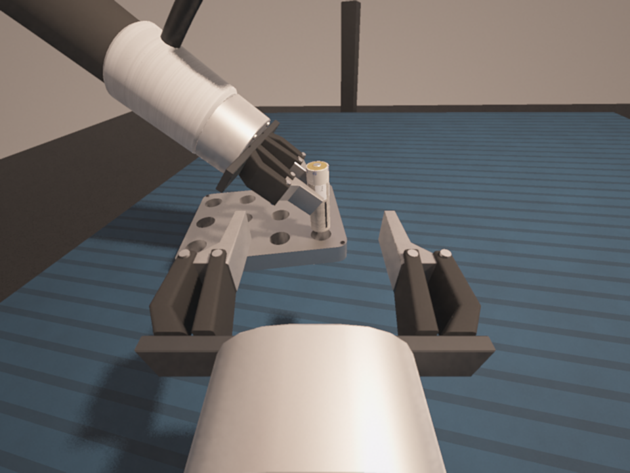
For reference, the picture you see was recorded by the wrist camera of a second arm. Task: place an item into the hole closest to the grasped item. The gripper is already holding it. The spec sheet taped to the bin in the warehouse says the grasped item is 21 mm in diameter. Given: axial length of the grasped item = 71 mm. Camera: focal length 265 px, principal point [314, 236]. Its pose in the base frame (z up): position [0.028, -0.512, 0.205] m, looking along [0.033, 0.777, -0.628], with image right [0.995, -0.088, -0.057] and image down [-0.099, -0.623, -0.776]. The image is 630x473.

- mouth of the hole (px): [320, 234]
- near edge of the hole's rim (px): [321, 240]
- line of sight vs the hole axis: 52°
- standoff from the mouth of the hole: 10.3 mm
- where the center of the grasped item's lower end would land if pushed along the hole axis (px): [320, 234]

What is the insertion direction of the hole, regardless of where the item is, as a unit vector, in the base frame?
[0.00, 0.00, -1.00]

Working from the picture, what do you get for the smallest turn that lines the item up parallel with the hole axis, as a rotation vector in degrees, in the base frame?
[0, 0, 0]

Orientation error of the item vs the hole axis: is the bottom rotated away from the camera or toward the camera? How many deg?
0°

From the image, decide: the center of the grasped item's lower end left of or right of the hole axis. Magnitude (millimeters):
0.0 mm
